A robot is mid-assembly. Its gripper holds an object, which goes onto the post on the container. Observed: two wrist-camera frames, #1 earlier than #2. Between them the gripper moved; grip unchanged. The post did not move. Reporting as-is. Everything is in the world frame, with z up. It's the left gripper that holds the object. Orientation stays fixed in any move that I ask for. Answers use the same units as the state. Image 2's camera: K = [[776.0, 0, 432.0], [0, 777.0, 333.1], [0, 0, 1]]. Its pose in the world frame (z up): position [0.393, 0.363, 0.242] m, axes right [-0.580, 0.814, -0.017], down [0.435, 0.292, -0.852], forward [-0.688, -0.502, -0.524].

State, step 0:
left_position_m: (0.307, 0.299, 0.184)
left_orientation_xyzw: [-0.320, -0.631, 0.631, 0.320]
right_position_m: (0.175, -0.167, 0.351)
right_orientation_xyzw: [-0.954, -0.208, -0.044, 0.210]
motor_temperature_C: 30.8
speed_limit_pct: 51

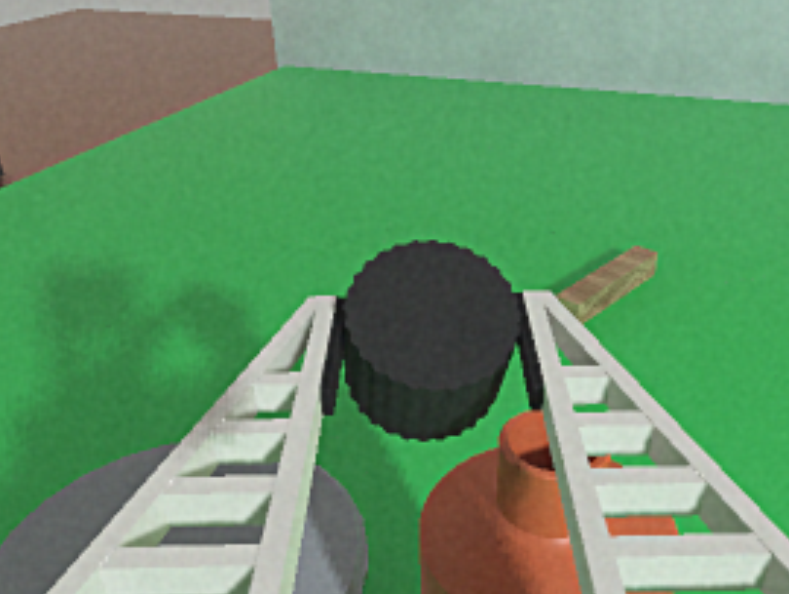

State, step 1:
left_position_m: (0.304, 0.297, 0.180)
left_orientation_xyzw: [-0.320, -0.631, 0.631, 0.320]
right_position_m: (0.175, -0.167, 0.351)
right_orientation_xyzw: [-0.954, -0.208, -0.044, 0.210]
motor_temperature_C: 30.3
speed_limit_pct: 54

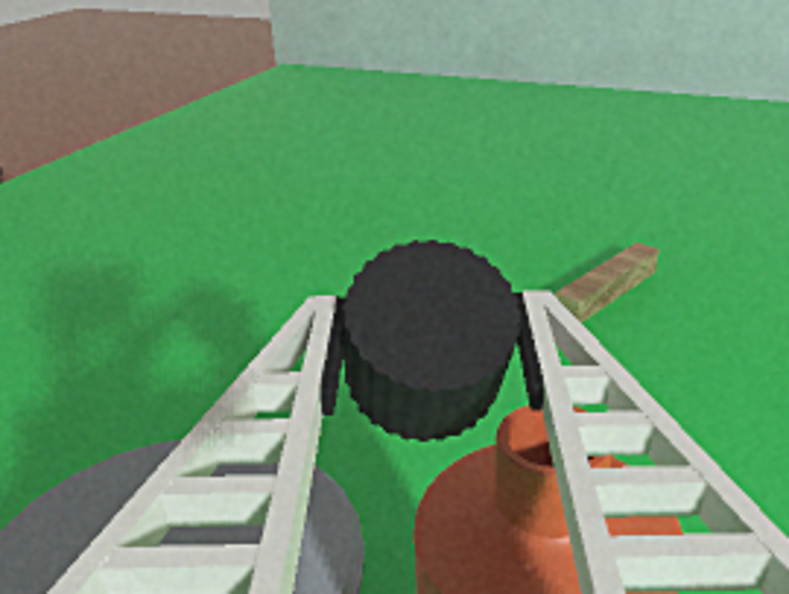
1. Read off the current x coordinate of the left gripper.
0.304 m
